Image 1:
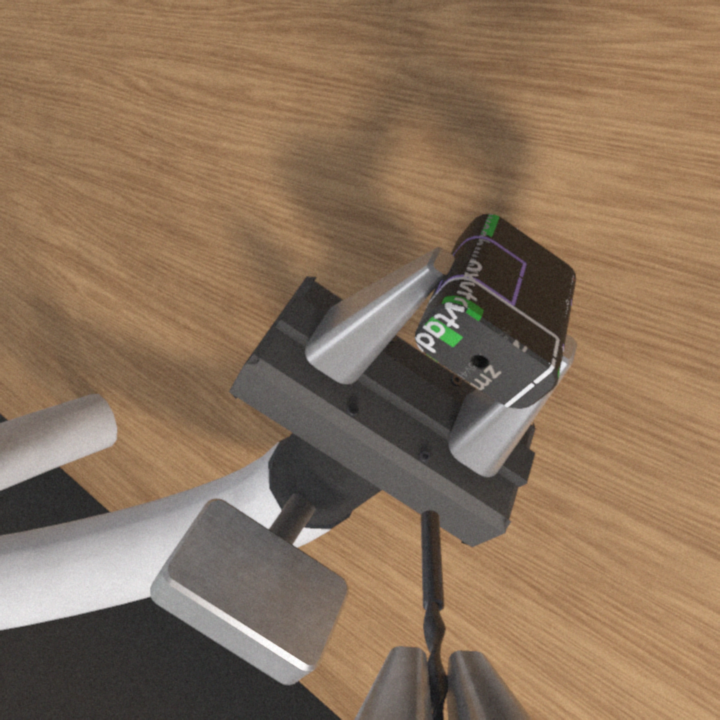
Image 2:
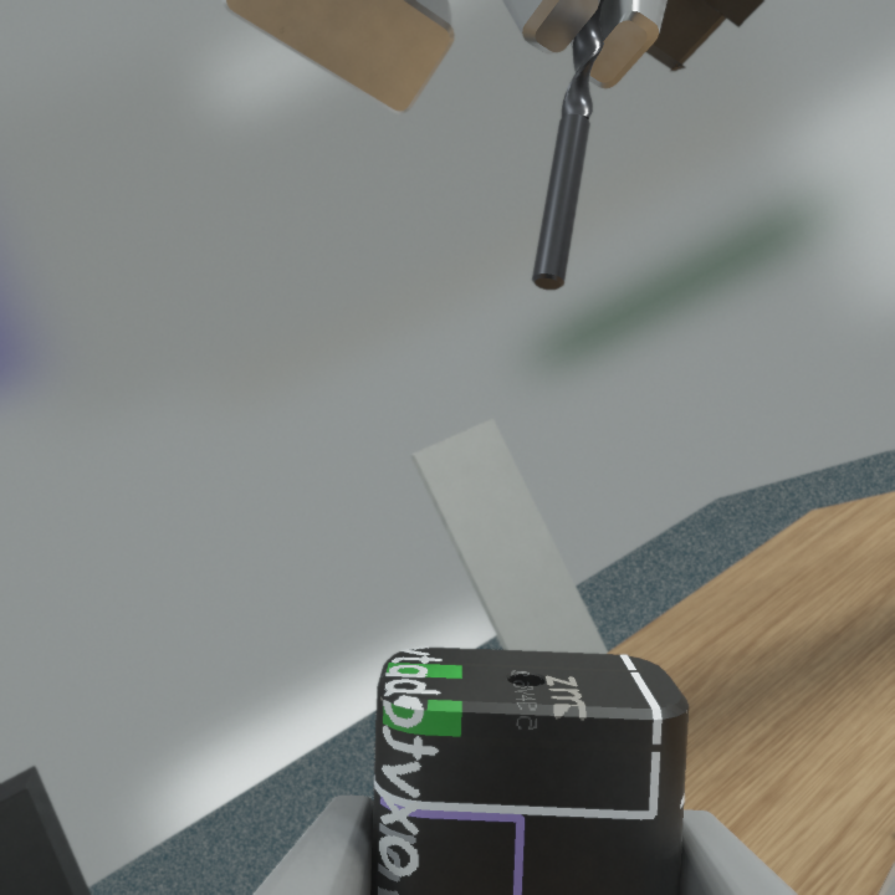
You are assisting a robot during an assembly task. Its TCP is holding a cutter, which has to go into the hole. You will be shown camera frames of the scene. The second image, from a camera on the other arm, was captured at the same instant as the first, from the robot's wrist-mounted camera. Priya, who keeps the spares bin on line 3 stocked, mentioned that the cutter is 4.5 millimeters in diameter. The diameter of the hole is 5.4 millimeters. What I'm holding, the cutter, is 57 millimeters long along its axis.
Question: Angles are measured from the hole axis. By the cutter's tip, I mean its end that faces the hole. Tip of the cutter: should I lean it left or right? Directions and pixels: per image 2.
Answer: Right.
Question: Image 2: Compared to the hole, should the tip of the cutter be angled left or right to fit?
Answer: Right.
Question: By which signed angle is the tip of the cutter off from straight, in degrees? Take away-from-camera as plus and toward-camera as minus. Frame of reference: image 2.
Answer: -18.1°
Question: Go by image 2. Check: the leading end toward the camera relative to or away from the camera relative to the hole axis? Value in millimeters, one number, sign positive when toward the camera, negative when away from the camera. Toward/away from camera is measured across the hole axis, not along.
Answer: 1.9
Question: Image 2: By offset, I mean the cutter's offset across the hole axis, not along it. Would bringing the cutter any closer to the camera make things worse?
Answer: Yes
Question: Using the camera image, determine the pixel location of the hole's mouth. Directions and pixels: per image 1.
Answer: (479, 362)
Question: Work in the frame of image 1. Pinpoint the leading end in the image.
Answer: (429, 515)
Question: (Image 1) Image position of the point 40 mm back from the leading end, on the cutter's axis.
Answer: (436, 672)
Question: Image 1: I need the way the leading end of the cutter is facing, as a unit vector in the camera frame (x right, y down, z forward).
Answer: [0.07, -0.51, 0.86]
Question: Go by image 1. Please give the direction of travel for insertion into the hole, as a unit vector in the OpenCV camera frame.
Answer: [0.34, -0.63, 0.70]
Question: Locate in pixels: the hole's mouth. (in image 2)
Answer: (526, 678)
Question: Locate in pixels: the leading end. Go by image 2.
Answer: (547, 284)
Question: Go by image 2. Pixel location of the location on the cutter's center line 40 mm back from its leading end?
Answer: (589, 39)
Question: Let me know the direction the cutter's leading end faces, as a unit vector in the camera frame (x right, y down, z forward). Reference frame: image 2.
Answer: [-0.18, 0.95, -0.24]
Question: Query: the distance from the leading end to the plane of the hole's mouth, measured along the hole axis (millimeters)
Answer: 55.7 mm
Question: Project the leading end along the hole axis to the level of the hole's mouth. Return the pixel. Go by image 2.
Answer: (531, 683)
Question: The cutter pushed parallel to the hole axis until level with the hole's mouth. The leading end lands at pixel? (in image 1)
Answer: (477, 366)
